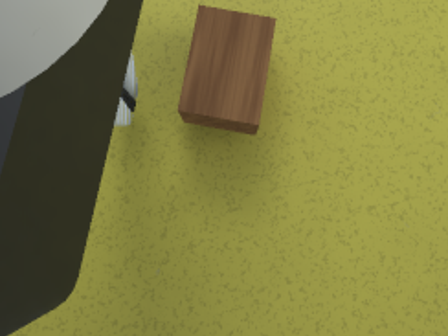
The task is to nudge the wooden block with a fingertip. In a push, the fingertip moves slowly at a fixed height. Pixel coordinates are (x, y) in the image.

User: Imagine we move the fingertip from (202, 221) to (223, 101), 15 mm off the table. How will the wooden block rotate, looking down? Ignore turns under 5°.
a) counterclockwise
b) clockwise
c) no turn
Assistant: c

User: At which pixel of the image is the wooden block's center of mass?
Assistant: (228, 72)
